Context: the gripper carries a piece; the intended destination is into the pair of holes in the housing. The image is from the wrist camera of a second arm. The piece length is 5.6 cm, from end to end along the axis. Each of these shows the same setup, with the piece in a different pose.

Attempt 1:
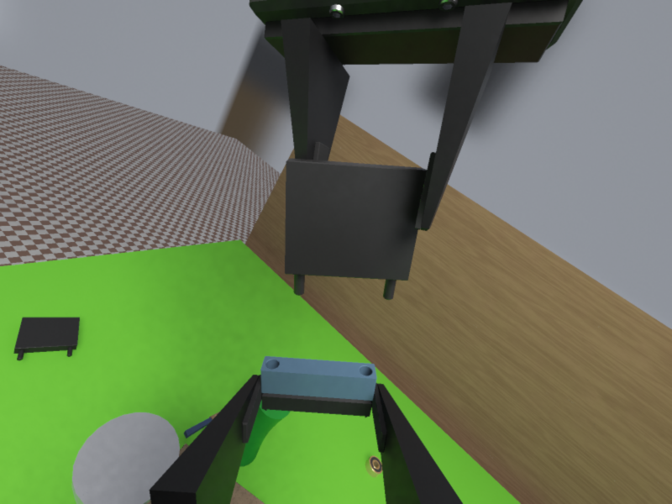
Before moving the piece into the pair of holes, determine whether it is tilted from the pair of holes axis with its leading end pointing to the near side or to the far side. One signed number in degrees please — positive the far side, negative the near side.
0.0
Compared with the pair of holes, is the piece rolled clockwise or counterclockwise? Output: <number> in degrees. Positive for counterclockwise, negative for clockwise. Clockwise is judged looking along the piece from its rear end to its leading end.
2.4
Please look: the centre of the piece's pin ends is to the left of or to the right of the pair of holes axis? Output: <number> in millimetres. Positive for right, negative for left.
7.7
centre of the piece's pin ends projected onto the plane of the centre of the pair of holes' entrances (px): (338, 342)

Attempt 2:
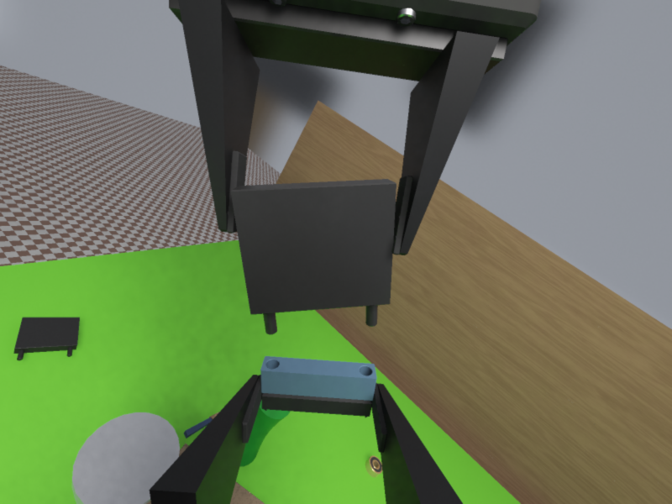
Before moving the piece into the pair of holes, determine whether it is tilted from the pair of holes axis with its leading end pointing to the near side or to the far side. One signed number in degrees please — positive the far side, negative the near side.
-0.5
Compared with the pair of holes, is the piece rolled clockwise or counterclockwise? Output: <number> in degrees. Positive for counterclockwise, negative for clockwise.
6.1
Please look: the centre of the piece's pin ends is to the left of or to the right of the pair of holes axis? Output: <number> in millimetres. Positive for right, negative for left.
0.0
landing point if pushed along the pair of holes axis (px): (319, 367)

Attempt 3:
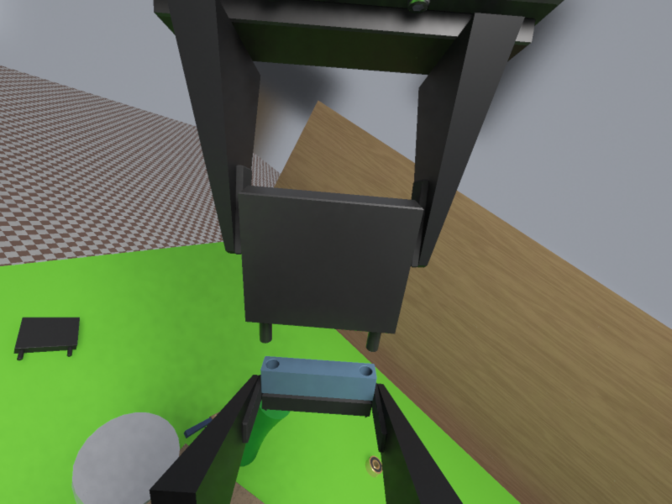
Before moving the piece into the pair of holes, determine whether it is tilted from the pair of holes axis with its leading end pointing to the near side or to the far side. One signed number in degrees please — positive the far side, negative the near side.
2.9
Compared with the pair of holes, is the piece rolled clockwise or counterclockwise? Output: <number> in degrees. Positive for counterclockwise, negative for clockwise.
0.0
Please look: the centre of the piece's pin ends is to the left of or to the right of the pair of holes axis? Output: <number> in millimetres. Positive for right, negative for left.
-0.8
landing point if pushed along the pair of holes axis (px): (316, 382)

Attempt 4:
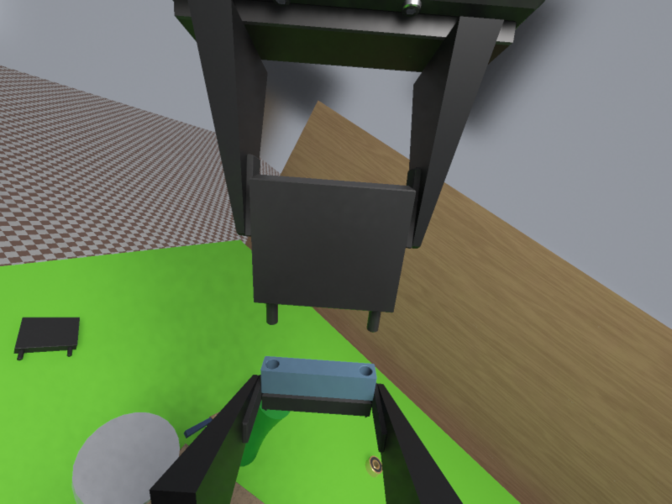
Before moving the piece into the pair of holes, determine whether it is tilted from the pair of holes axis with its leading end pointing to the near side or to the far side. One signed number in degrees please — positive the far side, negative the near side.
0.0
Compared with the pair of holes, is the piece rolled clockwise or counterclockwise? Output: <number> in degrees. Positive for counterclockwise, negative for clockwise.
0.0
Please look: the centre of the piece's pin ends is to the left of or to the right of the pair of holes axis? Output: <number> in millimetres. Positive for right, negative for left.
0.0
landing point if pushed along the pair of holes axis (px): (319, 367)

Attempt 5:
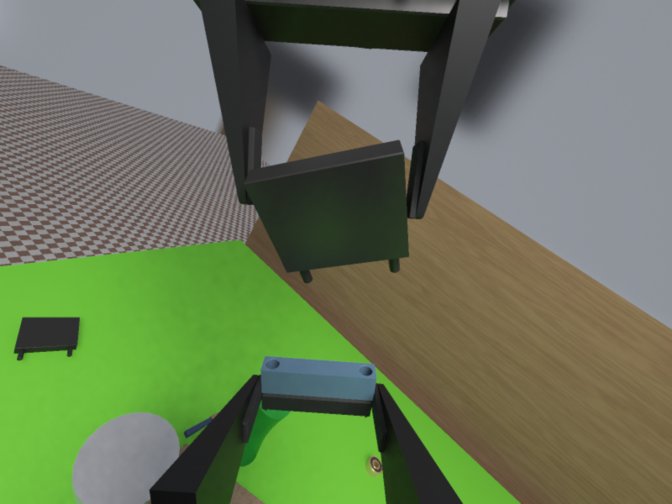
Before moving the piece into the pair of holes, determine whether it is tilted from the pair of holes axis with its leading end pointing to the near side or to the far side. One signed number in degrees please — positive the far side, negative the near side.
23.1
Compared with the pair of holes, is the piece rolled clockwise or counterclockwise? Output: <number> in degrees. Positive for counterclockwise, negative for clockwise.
-2.4
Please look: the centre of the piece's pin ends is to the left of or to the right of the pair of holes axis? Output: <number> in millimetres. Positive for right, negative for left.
9.7
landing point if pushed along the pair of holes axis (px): (343, 334)

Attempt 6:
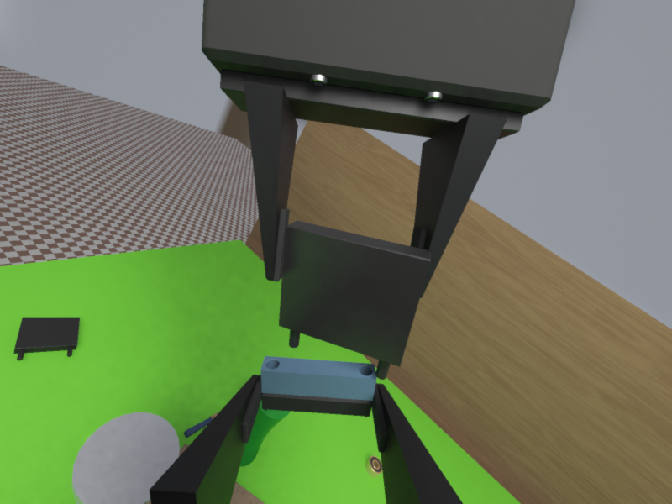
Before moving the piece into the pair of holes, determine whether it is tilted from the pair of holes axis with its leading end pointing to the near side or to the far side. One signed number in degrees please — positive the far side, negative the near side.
0.1
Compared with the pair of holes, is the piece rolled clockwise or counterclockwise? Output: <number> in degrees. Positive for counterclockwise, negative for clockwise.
-18.0
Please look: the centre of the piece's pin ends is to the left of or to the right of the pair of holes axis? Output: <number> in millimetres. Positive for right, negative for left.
6.6
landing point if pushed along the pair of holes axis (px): (335, 364)

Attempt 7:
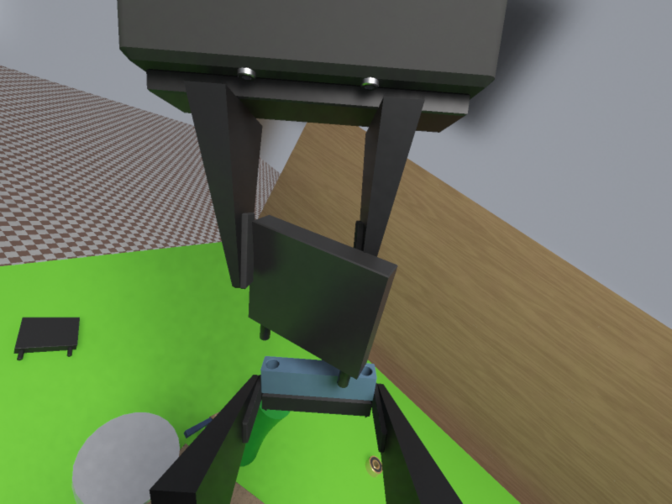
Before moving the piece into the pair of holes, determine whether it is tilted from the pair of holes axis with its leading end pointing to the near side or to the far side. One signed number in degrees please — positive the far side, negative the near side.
5.7
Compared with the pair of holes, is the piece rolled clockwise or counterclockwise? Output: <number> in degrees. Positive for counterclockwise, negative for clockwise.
-27.4
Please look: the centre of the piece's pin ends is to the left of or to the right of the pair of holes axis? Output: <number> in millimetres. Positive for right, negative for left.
-7.7
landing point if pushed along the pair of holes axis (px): (301, 364)

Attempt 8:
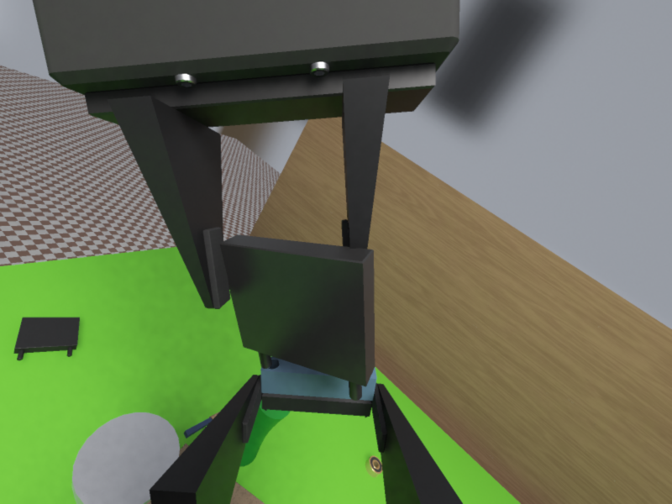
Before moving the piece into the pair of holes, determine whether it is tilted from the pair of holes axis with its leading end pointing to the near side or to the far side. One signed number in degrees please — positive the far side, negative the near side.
0.6
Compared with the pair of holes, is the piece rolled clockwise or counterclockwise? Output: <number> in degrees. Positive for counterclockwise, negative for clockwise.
-24.4
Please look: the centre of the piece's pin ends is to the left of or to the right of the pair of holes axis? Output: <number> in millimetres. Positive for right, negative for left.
-4.2
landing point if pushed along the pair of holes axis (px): (307, 385)
